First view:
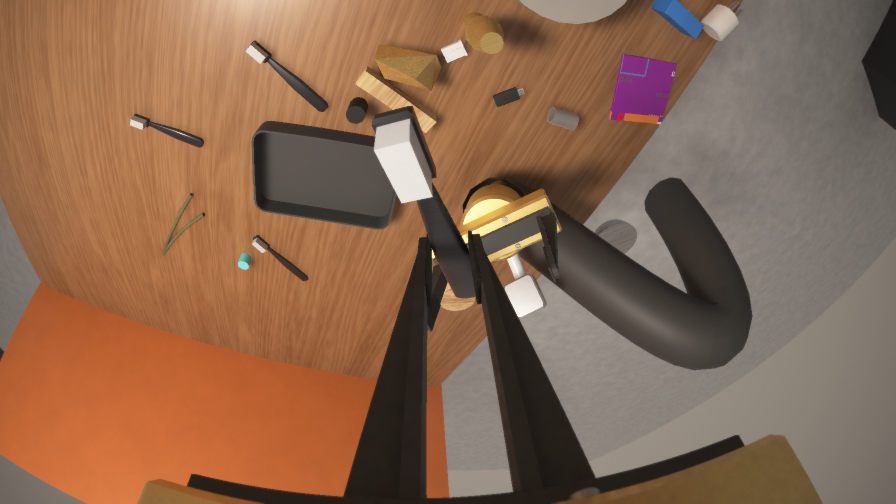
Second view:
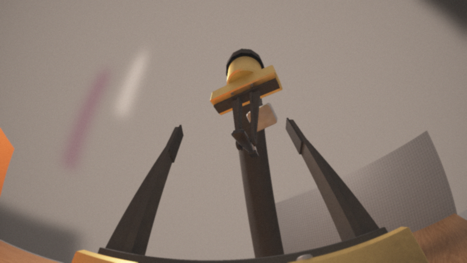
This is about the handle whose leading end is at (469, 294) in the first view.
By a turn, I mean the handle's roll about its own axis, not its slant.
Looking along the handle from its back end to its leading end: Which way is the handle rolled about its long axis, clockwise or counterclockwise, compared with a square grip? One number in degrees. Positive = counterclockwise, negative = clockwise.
0
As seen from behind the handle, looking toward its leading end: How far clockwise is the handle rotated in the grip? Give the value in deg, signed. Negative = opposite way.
0
